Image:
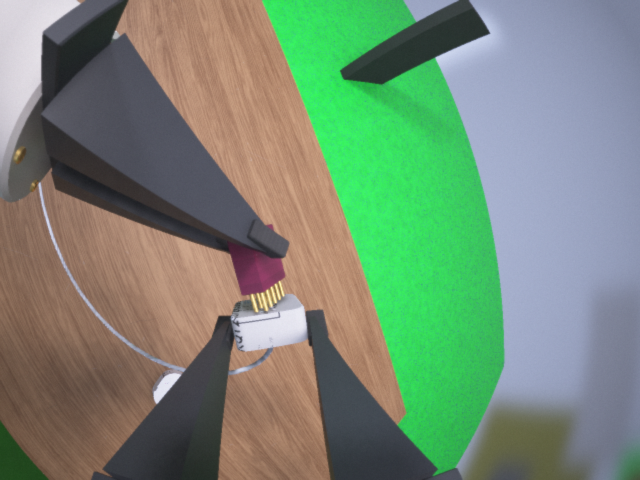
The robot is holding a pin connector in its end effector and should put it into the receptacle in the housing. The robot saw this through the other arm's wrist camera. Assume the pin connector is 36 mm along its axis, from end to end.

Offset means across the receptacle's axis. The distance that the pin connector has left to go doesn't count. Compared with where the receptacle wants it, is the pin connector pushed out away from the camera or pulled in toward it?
Pulled in
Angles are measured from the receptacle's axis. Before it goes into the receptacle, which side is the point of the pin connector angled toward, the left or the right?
It's angled toward the right.
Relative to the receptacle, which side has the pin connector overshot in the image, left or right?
Right
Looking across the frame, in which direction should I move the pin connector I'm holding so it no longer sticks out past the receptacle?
To the left.
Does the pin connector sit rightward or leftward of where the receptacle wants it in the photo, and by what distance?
Rightward, 1.7 mm
